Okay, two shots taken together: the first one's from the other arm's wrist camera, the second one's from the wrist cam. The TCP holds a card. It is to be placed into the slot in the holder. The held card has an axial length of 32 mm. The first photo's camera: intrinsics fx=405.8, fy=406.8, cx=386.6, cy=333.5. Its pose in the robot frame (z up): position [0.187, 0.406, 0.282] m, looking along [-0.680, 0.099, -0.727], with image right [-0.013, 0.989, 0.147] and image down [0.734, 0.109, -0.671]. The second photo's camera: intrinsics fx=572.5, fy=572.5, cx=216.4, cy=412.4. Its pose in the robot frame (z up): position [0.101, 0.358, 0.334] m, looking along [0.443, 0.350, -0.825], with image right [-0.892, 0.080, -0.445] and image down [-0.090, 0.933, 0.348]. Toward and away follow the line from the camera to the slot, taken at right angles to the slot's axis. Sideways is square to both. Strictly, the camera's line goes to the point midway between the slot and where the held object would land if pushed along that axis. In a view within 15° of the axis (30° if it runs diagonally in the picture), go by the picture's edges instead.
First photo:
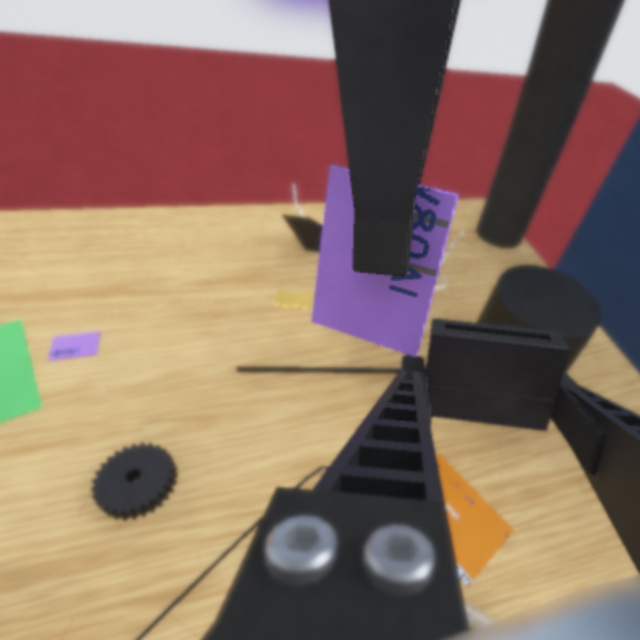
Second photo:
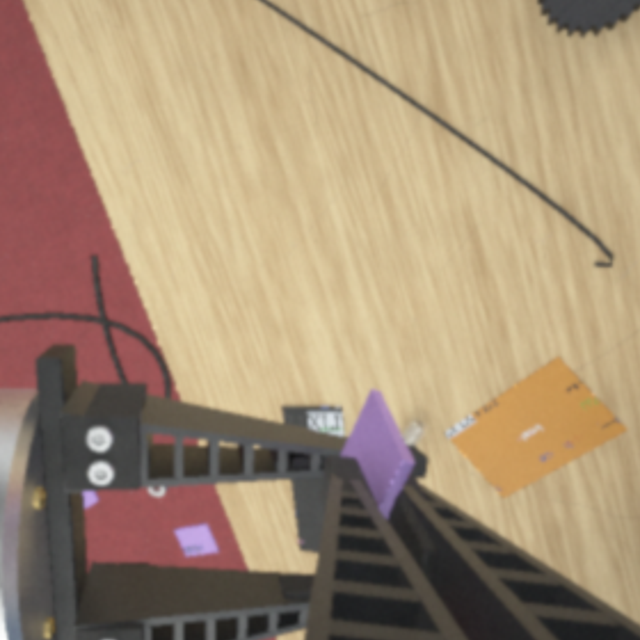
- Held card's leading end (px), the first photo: x=363, y=337
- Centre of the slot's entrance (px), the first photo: x=497, y=331
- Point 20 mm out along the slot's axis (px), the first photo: x=513, y=249
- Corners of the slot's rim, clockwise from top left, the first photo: x=445, y=323, x=548, y=334, x=552, y=340, x=445, y=328
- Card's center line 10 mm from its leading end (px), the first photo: x=371, y=293
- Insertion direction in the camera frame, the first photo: [-0.07, 0.91, 0.41]
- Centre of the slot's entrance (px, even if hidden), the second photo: x=396, y=561
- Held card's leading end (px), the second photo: x=353, y=437
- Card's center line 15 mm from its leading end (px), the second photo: x=363, y=471
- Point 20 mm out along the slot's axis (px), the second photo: x=418, y=614
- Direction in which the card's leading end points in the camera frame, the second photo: [0.08, -0.40, 0.91]
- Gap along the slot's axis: 0.002 m
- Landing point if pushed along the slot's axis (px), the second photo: x=352, y=435
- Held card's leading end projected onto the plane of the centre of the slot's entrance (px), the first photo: x=363, y=344

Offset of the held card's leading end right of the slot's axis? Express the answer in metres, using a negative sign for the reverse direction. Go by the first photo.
-0.030

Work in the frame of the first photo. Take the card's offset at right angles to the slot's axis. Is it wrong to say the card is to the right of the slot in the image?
Yes

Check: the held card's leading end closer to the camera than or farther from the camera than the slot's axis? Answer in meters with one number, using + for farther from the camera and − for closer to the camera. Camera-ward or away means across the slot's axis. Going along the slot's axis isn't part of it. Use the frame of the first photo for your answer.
-0.016

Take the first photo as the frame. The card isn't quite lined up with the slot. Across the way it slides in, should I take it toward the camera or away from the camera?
away

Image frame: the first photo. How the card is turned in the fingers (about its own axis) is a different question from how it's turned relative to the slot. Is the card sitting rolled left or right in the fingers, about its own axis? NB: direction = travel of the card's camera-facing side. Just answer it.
Left

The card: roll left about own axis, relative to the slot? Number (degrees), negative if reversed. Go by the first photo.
12

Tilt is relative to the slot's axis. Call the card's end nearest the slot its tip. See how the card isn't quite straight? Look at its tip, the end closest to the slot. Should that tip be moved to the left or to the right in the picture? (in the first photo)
Right

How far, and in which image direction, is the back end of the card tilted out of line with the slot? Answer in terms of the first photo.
7° to the right
